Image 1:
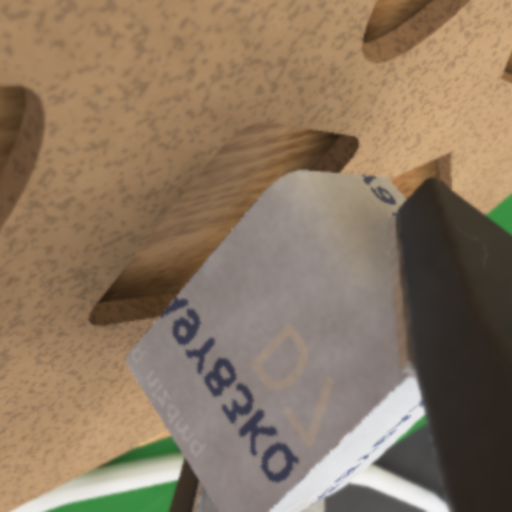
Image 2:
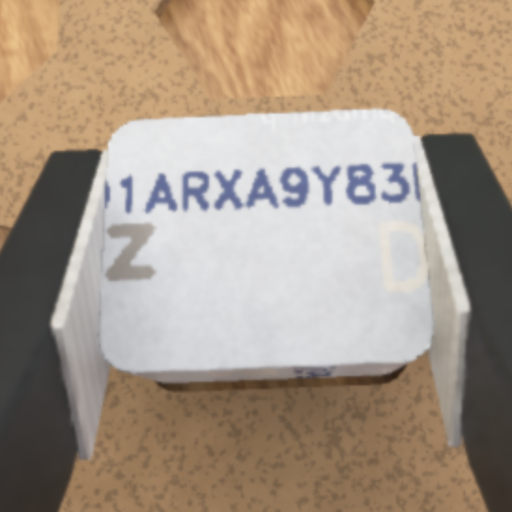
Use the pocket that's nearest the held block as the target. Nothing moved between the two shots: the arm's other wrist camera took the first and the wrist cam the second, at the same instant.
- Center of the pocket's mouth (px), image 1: [231, 228]
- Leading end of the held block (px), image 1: [263, 267]
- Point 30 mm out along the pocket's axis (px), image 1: [393, 448]
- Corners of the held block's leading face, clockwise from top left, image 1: [282, 167], [396, 177], [249, 339], [114, 369]
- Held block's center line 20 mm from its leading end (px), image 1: [373, 414]
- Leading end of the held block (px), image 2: [270, 270]
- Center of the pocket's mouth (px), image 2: [274, 279]
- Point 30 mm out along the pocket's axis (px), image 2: [265, 229]
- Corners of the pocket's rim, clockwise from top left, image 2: [149, 185], [393, 174], [413, 383], [144, 393]
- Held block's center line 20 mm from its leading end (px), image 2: [263, 237]
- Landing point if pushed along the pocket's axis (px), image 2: [272, 278]
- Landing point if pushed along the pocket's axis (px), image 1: [232, 226]

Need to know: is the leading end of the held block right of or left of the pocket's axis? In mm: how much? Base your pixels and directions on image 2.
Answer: Left, 0.3 mm

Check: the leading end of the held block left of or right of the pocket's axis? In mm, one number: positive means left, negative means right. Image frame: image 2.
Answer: 0.3

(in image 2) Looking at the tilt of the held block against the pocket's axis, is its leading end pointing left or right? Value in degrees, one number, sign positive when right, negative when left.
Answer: 0
